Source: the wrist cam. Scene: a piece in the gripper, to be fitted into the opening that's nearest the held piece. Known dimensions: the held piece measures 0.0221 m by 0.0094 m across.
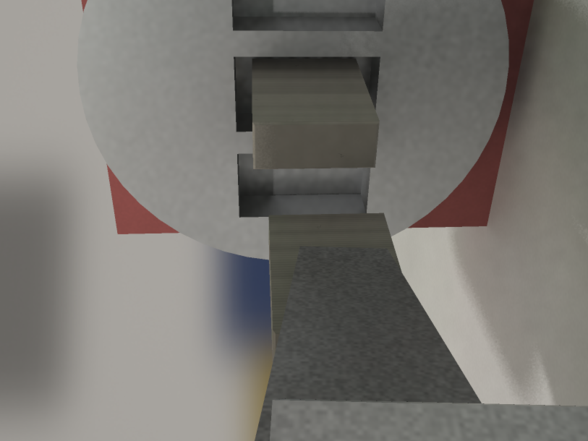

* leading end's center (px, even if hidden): [325, 232]
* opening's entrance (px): [304, 185]
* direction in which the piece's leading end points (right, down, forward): [-0.08, -0.52, 0.85]
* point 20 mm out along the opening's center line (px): [311, 238]
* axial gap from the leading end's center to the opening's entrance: 20.3 mm
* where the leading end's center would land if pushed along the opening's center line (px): [316, 179]
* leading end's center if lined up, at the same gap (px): [311, 239]
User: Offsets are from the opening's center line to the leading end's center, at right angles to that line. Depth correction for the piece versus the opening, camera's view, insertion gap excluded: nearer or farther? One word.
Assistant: farther
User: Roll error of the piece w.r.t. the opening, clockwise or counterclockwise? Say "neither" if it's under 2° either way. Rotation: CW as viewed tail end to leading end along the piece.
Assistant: neither
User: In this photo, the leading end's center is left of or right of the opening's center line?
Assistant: right
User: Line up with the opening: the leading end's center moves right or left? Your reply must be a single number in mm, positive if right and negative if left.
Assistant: -3.0
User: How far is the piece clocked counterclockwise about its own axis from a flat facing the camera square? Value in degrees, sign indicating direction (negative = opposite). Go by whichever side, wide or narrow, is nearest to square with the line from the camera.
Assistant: -10
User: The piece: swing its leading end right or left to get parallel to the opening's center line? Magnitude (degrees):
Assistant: 0°
